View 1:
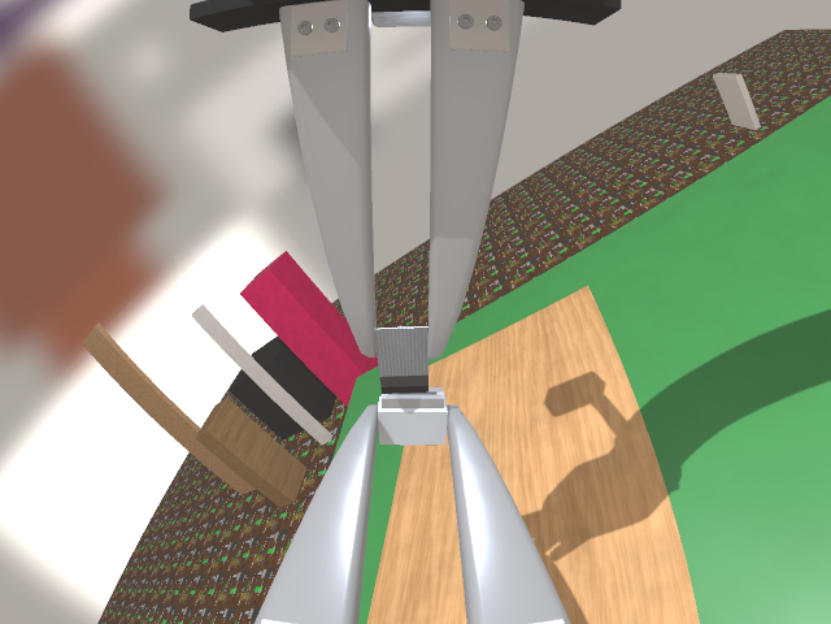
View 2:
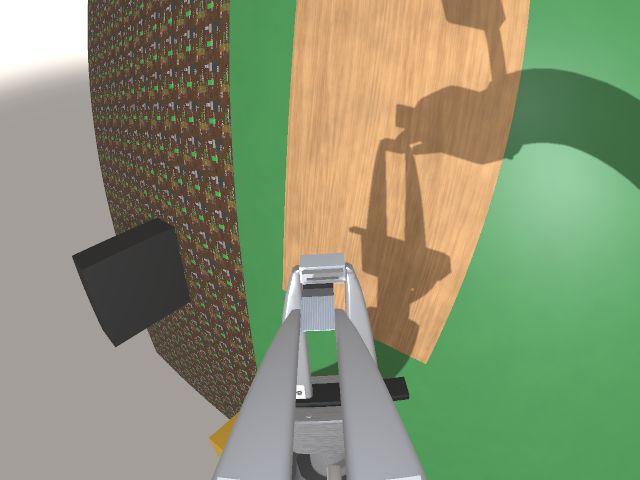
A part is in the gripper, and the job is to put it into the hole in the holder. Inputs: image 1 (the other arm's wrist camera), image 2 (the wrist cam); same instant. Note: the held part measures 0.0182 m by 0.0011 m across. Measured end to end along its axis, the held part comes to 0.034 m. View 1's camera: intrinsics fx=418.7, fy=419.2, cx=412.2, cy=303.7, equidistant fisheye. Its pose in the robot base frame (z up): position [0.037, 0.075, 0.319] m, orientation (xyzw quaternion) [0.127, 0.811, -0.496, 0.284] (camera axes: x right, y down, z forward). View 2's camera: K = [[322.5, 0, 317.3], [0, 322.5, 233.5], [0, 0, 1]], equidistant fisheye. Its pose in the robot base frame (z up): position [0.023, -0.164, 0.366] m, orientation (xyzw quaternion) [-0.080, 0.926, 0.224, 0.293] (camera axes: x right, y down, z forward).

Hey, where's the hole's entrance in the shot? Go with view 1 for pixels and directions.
(412, 393)
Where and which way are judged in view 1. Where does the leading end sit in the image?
(405, 392)
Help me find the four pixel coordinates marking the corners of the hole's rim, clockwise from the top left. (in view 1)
(389, 391), (436, 391), (436, 394), (389, 394)
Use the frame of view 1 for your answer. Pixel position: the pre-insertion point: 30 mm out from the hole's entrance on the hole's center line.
(412, 325)
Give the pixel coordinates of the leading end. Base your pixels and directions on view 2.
(318, 284)
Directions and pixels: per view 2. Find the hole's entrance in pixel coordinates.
(322, 278)
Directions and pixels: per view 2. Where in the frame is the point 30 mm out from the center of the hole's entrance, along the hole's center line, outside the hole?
(323, 307)
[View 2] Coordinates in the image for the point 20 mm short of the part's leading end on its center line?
(317, 310)
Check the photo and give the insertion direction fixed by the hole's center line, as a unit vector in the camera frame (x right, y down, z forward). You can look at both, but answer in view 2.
[-0.01, -0.38, 0.93]
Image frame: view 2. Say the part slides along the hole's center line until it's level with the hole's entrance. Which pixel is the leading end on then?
(317, 282)
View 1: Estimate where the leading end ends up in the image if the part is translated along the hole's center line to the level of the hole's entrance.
(405, 396)
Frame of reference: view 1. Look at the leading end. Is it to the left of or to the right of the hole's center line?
left
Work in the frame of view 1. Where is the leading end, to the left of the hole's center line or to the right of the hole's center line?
left
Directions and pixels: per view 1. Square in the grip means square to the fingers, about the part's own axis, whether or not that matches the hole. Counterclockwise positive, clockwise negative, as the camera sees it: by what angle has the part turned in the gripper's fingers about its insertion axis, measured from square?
4.4°
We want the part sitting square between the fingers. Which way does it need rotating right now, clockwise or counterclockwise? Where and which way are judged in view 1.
It needs rotating clockwise, by 4.4°.
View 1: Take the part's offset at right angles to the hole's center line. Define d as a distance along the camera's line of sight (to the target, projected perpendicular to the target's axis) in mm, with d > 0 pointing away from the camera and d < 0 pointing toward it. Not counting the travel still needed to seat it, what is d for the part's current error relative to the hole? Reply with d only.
-2.3
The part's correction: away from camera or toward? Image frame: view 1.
Away from the camera.
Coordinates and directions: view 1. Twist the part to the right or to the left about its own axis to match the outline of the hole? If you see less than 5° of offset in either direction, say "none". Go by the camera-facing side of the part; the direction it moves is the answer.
none
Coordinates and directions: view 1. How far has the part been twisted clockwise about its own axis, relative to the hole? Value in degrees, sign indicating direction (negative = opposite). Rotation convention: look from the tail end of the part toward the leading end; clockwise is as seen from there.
-1.3
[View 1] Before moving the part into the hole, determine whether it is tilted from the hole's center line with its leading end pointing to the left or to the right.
right
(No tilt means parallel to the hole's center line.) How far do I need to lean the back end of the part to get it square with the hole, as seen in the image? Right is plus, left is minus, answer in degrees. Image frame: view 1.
1.8°
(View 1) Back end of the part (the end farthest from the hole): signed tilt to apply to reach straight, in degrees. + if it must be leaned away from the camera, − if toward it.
15.0°
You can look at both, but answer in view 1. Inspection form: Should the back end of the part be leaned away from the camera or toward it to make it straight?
The back end should be leaned 15.0° away from the camera.
